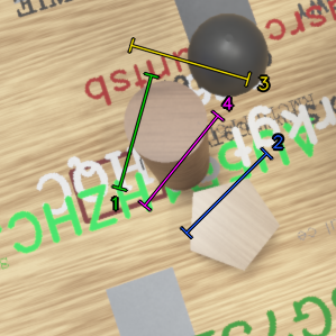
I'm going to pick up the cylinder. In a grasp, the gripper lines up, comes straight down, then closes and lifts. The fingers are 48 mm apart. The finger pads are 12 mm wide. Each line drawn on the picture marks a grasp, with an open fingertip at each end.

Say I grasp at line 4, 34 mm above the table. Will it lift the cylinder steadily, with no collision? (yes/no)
yes
